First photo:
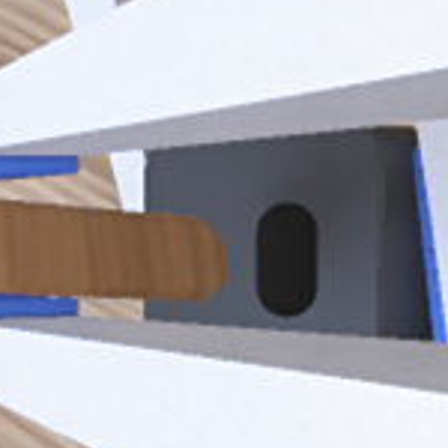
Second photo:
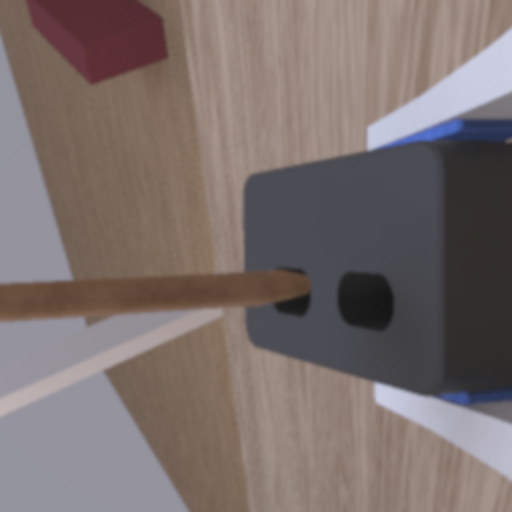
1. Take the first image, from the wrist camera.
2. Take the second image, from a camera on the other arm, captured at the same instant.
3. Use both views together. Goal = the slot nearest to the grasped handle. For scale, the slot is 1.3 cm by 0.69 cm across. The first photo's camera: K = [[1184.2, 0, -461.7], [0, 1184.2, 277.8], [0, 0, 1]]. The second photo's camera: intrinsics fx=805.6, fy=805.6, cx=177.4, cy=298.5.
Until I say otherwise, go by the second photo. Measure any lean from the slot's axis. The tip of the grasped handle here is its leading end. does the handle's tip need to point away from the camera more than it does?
no

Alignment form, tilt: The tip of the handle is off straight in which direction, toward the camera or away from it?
The tip is off straight by 3° away from the camera.

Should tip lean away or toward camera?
toward

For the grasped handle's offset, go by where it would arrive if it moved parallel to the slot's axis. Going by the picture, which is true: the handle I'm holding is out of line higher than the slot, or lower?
higher

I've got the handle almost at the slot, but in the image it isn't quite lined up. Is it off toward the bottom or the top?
top

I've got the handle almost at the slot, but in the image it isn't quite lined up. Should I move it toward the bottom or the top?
bottom

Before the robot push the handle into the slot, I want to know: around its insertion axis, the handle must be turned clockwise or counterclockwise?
Clockwise

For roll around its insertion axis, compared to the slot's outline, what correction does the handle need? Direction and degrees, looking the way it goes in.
Clockwise 10°

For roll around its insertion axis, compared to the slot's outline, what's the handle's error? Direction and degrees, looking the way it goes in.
Counterclockwise 10°
